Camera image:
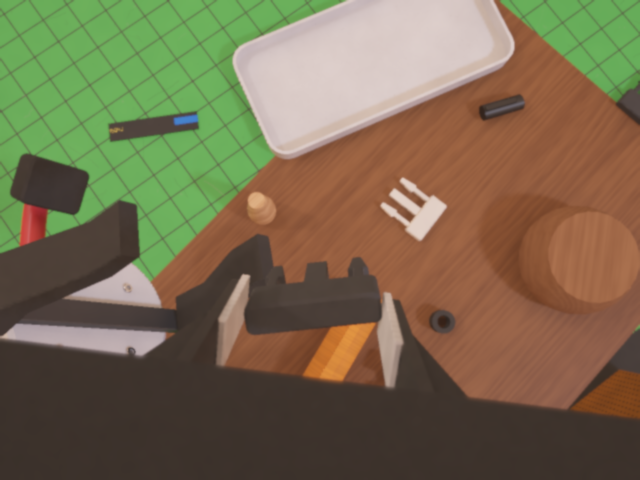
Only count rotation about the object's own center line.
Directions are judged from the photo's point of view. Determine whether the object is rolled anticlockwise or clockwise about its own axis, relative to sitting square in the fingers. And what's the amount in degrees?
anticlockwise, 14°

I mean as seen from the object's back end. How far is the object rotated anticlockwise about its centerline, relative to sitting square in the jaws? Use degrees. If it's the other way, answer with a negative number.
+14
